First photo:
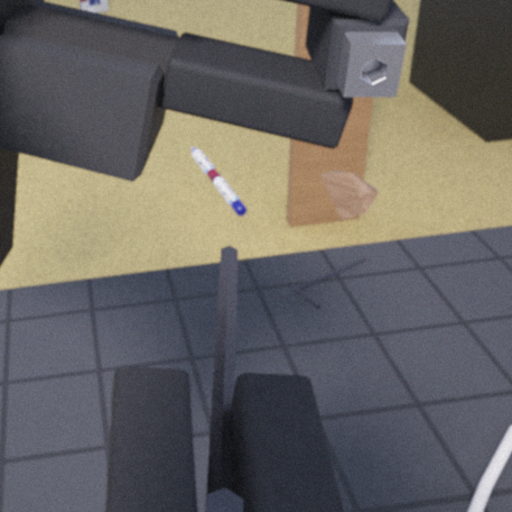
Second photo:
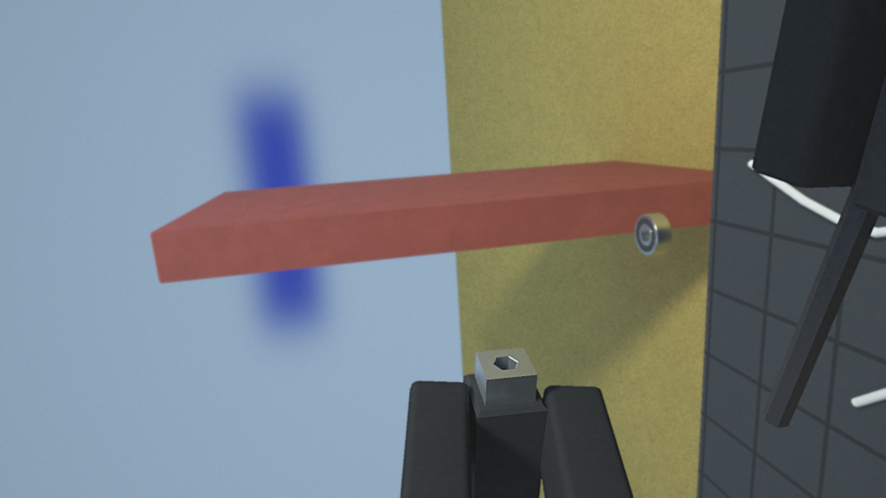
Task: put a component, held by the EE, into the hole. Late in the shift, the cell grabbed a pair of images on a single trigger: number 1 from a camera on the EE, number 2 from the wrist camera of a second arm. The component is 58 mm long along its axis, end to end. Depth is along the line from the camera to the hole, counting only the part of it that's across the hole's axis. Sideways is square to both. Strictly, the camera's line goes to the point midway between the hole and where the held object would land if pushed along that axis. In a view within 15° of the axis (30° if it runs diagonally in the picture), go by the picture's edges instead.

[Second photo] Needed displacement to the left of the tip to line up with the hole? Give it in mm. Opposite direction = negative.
+34

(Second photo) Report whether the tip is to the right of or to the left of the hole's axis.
right

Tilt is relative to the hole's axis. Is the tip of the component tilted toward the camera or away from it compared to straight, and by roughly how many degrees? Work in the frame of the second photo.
Away from the camera, 4°

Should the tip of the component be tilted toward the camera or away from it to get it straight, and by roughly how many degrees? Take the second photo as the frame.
Toward the camera, 4°

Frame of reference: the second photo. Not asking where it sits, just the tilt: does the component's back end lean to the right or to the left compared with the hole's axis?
right

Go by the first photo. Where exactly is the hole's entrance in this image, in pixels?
[374, 71]

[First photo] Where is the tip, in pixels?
[229, 252]

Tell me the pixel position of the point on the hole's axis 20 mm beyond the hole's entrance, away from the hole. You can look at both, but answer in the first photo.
[417, 144]

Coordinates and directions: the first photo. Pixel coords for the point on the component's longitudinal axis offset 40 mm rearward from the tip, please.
[219, 477]

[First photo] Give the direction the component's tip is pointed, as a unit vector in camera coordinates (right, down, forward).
[0.17, -0.53, 0.83]

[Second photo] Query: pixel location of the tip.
[774, 420]

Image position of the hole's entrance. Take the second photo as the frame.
[505, 362]

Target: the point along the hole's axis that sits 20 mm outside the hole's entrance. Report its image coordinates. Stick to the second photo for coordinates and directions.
[513, 235]

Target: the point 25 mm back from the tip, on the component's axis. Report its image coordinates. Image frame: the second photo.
[848, 241]

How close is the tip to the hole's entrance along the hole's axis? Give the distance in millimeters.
0 mm

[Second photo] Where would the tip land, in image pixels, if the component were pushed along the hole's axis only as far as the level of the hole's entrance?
[774, 421]

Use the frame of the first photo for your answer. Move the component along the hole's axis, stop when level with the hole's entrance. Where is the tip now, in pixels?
[229, 251]
